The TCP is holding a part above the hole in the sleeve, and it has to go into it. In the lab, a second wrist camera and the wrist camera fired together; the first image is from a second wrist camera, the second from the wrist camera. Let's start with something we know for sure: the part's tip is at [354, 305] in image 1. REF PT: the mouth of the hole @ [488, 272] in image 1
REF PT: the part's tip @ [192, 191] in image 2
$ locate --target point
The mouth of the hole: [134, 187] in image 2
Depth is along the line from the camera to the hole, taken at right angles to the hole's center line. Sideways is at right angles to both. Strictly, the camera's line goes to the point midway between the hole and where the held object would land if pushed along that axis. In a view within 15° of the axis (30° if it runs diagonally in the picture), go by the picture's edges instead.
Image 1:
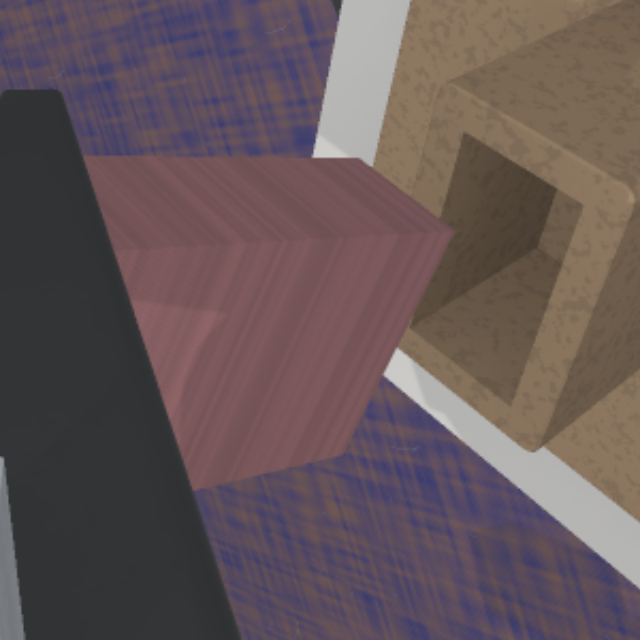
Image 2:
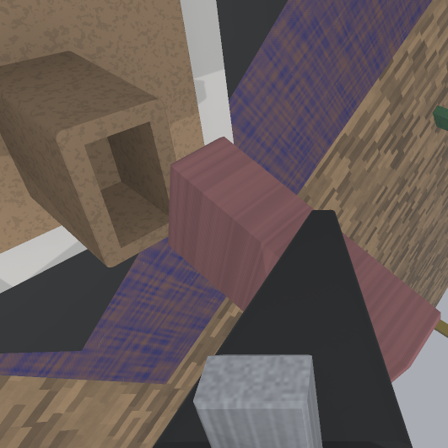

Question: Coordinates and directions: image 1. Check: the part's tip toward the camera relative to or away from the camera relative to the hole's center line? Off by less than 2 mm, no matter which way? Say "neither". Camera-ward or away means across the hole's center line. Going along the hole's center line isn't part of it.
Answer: Away
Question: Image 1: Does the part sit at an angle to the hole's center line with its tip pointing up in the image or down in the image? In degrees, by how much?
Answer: Down, 15°
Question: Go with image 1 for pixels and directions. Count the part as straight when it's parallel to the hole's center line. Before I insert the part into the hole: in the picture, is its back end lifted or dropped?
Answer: Lifted
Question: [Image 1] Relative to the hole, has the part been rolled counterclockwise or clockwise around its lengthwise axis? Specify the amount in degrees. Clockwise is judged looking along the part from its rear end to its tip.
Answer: Counterclockwise, 1°
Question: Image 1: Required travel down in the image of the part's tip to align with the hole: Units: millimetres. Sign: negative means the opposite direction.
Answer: 5.9
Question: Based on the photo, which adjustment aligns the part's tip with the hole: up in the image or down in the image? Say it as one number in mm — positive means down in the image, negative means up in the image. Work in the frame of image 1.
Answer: 5.9
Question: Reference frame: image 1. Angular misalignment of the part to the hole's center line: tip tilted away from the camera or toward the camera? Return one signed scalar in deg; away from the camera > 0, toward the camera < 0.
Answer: 14
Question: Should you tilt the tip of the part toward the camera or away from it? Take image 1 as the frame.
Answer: toward
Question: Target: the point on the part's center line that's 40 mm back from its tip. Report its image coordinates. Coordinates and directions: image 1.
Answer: [146, 330]
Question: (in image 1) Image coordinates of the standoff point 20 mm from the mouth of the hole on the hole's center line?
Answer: [400, 328]
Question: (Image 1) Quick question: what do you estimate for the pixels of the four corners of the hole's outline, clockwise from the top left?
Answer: [464, 131], [583, 205], [510, 407], [409, 328]
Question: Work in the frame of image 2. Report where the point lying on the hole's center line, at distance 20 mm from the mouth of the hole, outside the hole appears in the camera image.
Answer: [171, 213]
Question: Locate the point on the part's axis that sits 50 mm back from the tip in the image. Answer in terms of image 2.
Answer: [313, 294]
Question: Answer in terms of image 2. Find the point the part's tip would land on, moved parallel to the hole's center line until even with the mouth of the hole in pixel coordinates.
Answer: [157, 168]
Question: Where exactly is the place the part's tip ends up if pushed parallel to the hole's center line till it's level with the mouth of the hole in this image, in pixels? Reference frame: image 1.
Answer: [437, 256]
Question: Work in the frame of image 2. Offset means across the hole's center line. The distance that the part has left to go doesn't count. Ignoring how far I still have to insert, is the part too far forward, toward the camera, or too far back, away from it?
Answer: It's too far back.
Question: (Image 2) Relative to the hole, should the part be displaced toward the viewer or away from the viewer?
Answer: Toward the viewer
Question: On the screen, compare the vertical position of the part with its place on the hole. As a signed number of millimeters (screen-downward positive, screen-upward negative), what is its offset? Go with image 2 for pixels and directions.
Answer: -9.1 mm
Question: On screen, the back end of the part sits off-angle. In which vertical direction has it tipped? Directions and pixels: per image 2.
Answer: Down
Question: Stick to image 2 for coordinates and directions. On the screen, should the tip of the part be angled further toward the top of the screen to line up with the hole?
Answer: No
